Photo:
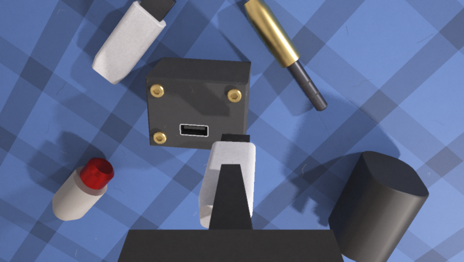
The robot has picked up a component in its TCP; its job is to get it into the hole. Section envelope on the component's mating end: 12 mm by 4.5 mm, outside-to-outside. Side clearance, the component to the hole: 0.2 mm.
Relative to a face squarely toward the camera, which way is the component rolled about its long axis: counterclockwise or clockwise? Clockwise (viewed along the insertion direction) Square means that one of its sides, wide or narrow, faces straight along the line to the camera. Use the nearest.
Counterclockwise
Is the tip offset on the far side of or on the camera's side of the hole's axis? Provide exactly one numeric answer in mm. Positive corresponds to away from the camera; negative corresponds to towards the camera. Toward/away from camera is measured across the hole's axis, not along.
-6.2
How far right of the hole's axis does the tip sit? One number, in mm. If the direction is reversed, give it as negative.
18.8
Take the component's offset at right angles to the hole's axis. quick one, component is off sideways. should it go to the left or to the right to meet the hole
to the left
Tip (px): (236, 138)
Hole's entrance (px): (194, 130)
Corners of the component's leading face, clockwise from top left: (222, 133), (250, 134), (249, 143), (222, 142)
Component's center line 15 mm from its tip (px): (233, 156)
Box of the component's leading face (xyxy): [222, 133, 250, 143]
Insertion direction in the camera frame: [0.09, -0.44, 0.89]
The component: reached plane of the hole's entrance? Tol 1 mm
No
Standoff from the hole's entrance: 8.7 mm
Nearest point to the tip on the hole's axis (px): (190, 138)
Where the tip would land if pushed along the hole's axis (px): (237, 129)
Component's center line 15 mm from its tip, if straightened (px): (233, 155)
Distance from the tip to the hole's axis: 19.8 mm
